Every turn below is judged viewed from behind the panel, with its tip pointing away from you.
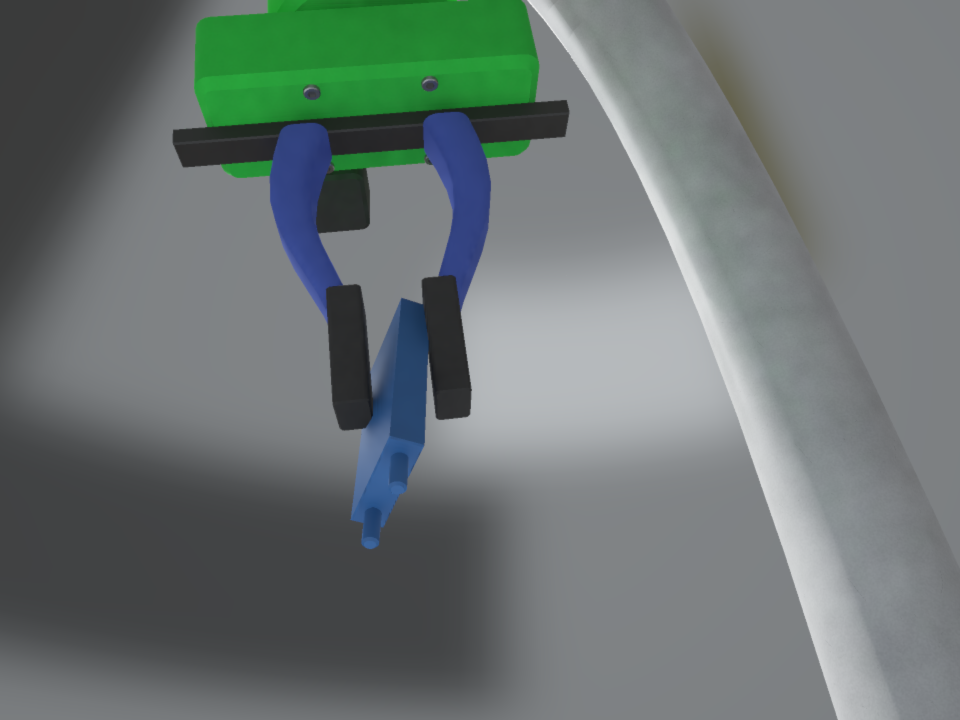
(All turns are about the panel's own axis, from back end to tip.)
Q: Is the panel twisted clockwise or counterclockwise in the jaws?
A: Counterclockwise
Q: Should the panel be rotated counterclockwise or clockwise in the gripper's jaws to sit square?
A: Clockwise
